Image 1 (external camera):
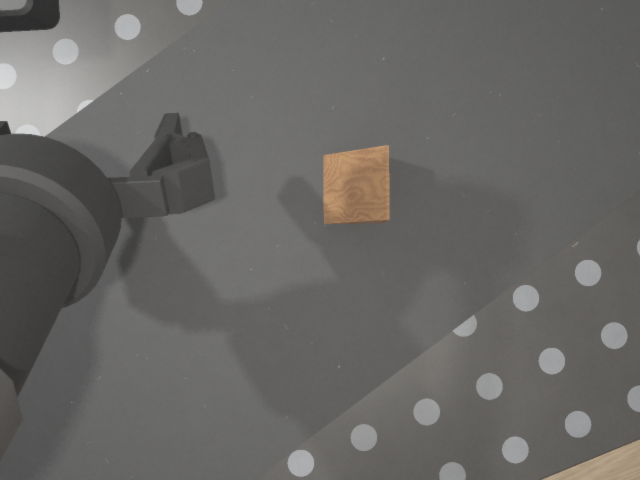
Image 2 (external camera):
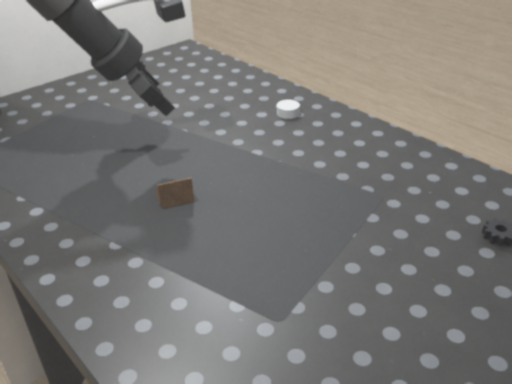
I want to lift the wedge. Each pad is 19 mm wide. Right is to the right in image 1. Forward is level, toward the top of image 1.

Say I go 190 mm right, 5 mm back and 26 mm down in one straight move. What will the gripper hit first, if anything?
Nothing
